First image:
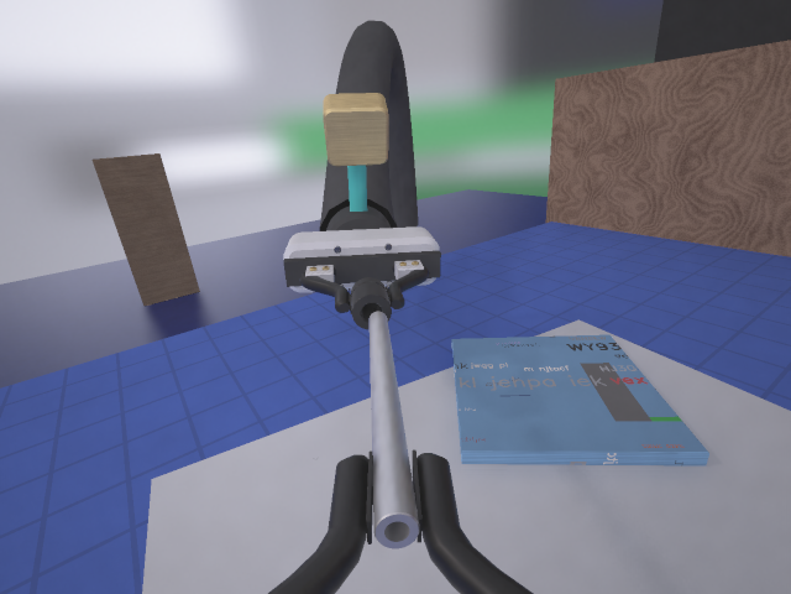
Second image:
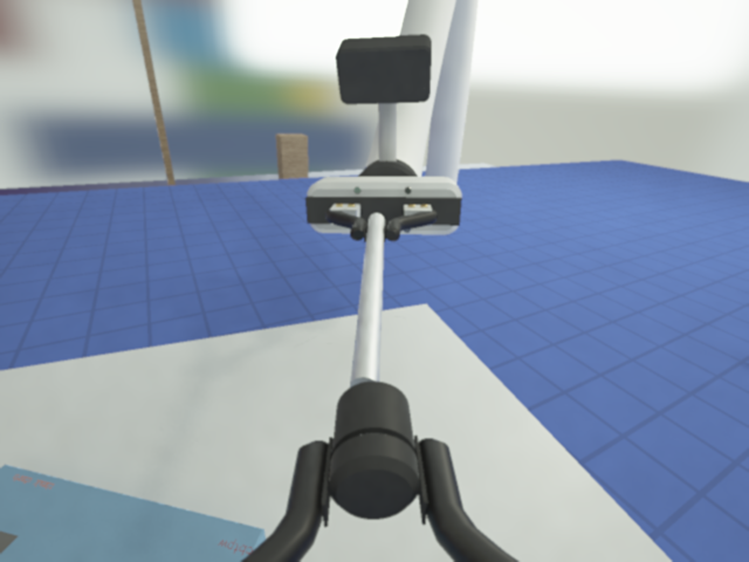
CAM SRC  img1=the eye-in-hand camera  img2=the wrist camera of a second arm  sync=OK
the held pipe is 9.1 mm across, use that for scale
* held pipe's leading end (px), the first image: (378, 320)
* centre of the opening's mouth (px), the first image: (371, 312)
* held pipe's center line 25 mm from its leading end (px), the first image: (379, 339)
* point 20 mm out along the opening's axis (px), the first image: (375, 331)
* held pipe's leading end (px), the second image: (364, 387)
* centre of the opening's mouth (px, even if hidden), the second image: (372, 408)
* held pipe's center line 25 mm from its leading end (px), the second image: (368, 333)
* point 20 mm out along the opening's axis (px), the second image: (372, 364)
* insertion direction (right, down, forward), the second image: [0.02, 0.43, -0.90]
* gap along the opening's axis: 8.7 mm
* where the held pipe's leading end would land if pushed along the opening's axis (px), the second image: (364, 408)
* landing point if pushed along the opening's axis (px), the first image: (376, 312)

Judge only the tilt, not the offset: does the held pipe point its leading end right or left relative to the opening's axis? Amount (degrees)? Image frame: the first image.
2° right

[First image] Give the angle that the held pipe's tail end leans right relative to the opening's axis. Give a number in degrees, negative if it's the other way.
-2

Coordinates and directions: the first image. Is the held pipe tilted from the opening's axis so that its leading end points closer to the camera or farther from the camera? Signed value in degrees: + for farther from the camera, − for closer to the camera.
8

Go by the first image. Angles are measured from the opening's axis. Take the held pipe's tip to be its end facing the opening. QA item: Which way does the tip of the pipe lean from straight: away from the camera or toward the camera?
The tip leans 8° away from the camera.
